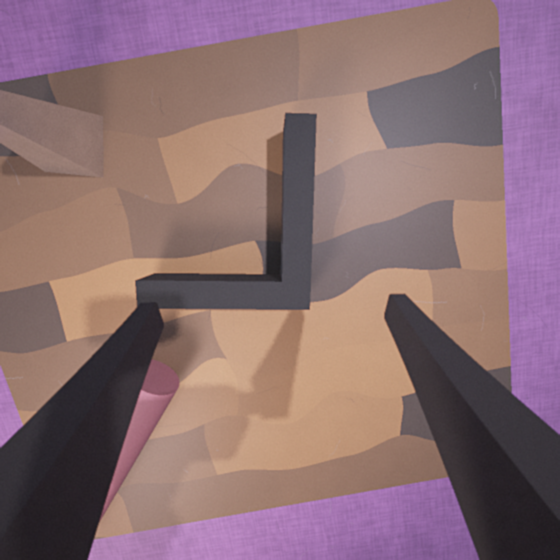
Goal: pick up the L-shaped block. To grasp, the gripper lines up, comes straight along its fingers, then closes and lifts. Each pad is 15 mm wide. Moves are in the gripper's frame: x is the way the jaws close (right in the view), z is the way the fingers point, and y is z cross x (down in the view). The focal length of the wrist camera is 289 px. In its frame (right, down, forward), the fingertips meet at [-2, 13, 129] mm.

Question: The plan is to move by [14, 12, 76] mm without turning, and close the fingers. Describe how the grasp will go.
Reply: It's held firmly, and lifts cleanly.
